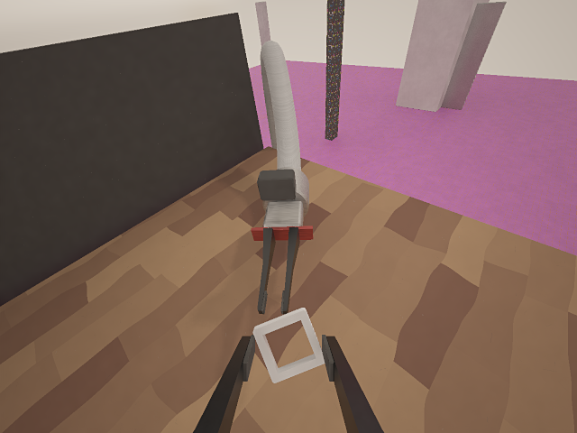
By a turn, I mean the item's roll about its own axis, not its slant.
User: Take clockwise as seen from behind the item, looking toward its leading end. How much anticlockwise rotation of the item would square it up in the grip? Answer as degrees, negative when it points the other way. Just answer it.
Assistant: -22
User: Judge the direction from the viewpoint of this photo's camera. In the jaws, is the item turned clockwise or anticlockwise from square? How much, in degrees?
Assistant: Anticlockwise, 22 deg
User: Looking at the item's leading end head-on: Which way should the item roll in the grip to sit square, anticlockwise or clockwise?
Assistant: Anticlockwise
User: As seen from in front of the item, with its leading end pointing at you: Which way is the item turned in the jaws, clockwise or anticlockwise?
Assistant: Clockwise
